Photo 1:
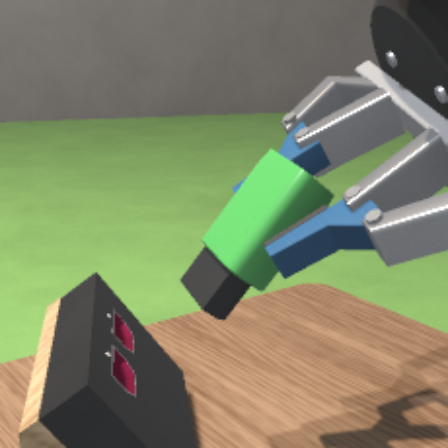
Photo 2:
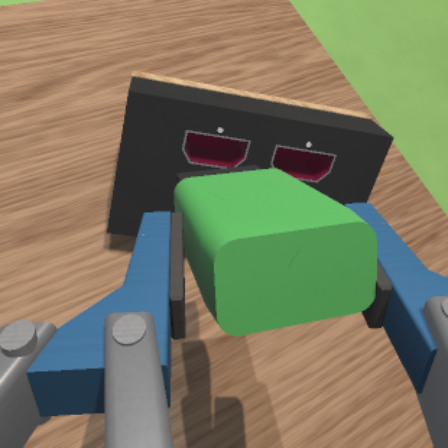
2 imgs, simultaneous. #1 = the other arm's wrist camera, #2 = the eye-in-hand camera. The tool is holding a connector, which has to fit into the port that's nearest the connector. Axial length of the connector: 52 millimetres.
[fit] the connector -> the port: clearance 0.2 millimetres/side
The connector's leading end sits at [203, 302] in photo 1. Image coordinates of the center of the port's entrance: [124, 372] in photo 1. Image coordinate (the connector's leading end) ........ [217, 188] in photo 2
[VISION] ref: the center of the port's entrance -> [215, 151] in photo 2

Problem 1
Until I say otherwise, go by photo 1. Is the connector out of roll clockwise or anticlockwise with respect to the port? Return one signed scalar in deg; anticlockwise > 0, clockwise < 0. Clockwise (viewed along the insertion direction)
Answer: 13
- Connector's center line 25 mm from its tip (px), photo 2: [245, 219]
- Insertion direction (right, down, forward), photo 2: [-0.08, -0.38, 0.92]

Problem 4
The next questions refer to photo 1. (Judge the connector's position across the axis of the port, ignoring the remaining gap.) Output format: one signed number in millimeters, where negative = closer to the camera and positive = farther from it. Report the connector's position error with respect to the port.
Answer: -6.8
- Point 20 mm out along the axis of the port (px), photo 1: [170, 339]
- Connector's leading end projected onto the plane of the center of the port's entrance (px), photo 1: [113, 367]
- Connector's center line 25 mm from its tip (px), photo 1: [249, 240]

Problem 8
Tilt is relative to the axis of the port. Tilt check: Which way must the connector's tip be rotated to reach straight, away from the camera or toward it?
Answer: The tip must be rotated 2° toward the camera.

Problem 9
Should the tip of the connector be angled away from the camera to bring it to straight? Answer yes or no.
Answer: no
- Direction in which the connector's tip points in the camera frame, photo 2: [-0.20, -0.12, 0.97]
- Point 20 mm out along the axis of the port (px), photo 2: [222, 178]

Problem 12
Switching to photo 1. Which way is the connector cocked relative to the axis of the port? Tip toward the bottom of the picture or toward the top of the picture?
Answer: Down

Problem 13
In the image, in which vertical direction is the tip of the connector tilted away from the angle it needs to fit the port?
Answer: Down

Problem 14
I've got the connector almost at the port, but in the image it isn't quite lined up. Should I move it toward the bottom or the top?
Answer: bottom

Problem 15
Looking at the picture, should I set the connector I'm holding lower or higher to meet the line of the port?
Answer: lower
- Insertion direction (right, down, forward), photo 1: [-0.81, 0.57, 0.15]
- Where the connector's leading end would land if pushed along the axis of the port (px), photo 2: [205, 135]

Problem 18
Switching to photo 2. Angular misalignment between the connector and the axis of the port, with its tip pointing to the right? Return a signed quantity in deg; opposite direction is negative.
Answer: -11

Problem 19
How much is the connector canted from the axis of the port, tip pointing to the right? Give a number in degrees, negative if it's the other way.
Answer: -11
